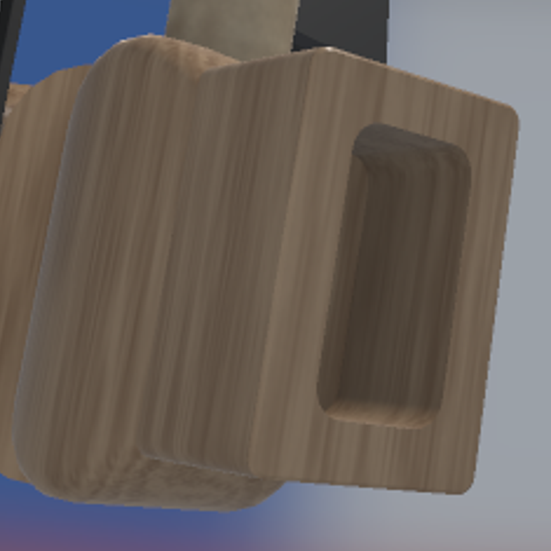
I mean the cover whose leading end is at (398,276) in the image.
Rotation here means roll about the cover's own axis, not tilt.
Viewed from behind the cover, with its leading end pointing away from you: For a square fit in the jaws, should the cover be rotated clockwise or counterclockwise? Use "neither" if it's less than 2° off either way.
Counterclockwise

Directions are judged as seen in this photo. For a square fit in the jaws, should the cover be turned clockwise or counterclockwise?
Clockwise

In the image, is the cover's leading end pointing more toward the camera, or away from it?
Toward

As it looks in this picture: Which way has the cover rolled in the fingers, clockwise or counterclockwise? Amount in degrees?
7° counterclockwise

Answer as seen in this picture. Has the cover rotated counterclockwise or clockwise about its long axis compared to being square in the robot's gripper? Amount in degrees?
7° counterclockwise
